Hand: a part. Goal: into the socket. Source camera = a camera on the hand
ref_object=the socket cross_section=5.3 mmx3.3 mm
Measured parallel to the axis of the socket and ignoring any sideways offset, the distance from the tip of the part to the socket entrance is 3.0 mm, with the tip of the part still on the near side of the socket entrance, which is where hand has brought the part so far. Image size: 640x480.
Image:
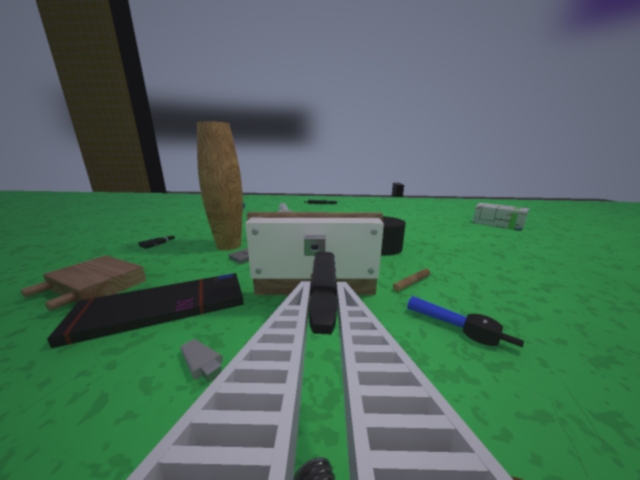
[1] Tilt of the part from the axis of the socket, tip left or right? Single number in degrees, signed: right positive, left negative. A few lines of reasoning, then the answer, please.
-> Tip at (324,253)
50 mm back along its center line: (323,297)
If it were straight, that would be at (327,301)
The difference has a component of 4.0 px left
At about 2.53 px/mm, that's 4.0 / 2.53 = 1.6 mm
Its back end leans asin(1.6 / 50) = 2° that way, so its tip points right
So: 2

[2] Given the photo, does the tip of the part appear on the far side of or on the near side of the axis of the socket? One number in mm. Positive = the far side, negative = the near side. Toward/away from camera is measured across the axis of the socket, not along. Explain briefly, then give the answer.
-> Tip at (324,253), socket at (314,247)
Gap along the axis ≈ 3.0 mm
Pushed straight in, it lands at (324,251)
Its miss has a component of 4.2 px to the far side
Scale that way ≈ 1.56 px/mm
Offset = 4.2 / 1.56 = 2.7 mm
So: 2.7

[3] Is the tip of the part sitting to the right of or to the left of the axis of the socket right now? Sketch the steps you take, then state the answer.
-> Tip at (324,253), socket at (314,247)
Gap along the axis ≈ 3.0 mm
Pushed straight in, it lands at (324,251)
Its miss has a component of 9.6 px right
Scale that way ≈ 1.67 px/mm
Offset = 9.6 / 1.67 = 5.7 mm
So: right

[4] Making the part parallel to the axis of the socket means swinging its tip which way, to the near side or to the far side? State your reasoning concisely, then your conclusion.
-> If it were straight, the part would be seen about 22° from end-on
It's seen about 20° from end-on
Its back end leans 22 - 20 = 2° to the near side, so its tip points to the far side
So: near side
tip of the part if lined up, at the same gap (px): (314,249)
